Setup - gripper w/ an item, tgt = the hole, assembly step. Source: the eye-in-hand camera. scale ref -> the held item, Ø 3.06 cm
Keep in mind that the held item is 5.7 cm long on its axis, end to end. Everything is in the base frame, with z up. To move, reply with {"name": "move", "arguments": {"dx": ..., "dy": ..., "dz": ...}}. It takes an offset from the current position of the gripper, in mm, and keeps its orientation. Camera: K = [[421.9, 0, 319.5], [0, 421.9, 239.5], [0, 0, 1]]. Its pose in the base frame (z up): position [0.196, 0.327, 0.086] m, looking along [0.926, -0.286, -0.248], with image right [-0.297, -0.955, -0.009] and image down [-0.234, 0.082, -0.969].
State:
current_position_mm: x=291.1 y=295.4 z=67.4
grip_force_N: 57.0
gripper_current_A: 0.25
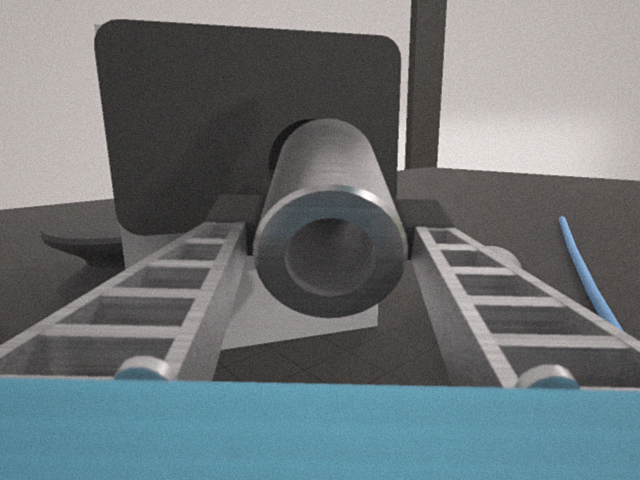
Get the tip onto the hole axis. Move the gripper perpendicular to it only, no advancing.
{"name": "move", "arguments": {"dx": 0.0, "dy": 0.2, "dz": -0.1}}
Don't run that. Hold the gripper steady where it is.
{"name": "move", "arguments": {"dx": 0.0, "dy": 0.0, "dz": 0.0}}
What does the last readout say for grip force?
57.0 N
